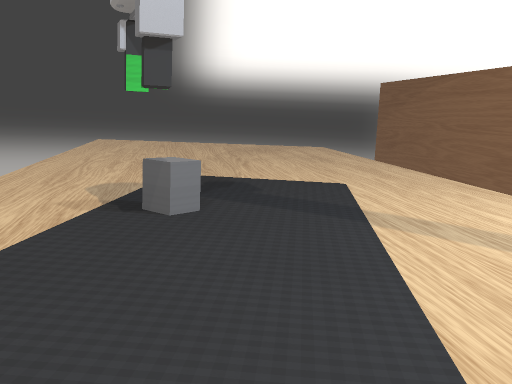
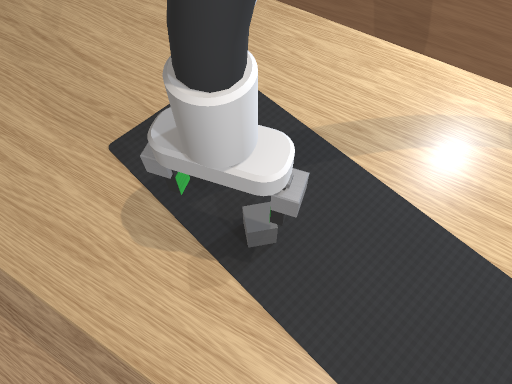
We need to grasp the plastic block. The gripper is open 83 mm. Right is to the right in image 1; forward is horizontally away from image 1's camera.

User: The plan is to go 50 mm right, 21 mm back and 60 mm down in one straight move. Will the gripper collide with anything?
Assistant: No.
